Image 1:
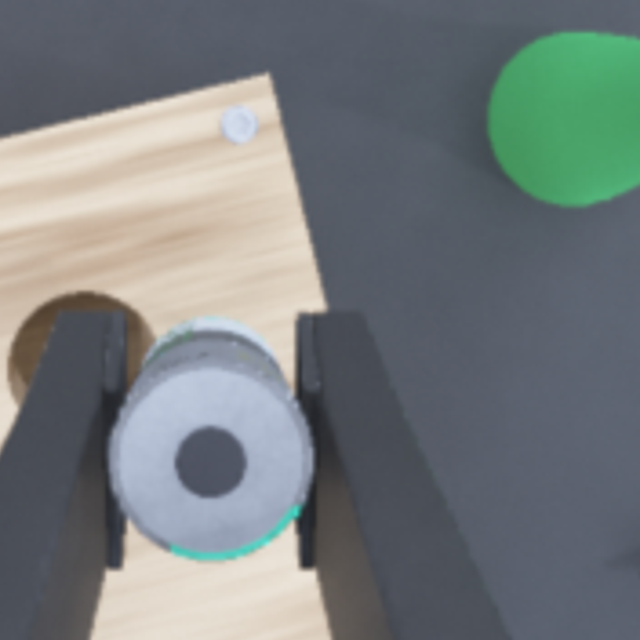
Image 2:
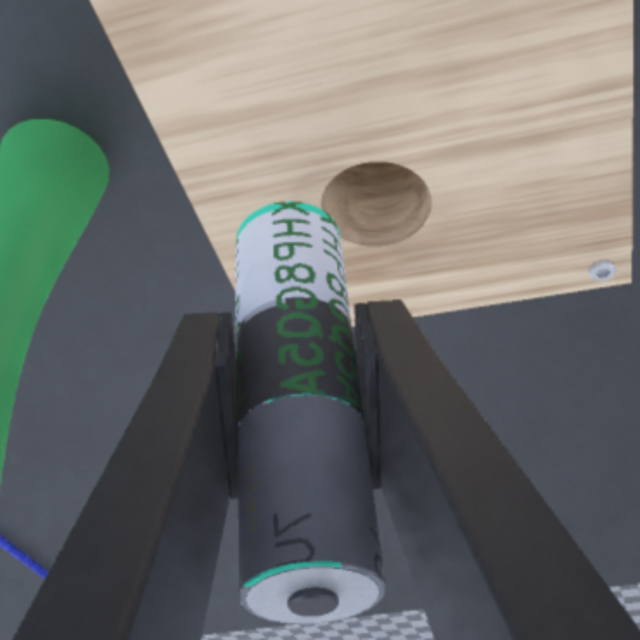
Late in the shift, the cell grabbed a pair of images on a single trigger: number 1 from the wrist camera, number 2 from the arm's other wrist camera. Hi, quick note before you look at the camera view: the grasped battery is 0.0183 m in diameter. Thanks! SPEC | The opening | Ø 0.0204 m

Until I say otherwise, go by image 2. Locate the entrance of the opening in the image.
(375, 206)
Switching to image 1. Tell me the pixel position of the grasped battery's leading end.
(210, 388)
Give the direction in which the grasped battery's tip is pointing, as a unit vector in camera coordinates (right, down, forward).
[0.00, -0.03, 1.00]
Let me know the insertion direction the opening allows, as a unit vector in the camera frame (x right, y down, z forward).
[-0.10, -0.03, 0.99]
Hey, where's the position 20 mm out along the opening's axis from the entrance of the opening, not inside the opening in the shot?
(89, 383)
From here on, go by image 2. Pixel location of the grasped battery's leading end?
(288, 239)
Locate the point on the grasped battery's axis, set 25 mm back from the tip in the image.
(295, 349)
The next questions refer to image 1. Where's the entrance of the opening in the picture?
(84, 368)
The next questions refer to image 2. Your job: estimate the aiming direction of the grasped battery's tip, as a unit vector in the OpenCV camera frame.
[-0.05, -0.75, 0.65]
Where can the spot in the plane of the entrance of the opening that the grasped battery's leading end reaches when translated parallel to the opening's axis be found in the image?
(291, 199)
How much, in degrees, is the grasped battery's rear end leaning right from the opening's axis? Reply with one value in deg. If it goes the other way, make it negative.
6
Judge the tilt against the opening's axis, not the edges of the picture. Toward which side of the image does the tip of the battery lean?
Left
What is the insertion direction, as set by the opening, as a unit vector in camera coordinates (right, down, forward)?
[0.05, -0.75, 0.65]
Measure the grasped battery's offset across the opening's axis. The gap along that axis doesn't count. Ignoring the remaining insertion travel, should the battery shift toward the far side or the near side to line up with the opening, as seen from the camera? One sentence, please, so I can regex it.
It should shift toward the far side.
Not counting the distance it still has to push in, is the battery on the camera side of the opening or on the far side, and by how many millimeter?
On the camera side, 1.3 mm.
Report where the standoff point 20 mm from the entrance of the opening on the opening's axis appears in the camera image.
(377, 284)
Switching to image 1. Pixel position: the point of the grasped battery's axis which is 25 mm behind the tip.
(210, 410)
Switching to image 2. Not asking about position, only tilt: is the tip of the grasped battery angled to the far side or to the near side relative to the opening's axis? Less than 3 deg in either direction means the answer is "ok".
ok
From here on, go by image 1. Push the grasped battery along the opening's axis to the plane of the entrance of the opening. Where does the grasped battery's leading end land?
(202, 380)
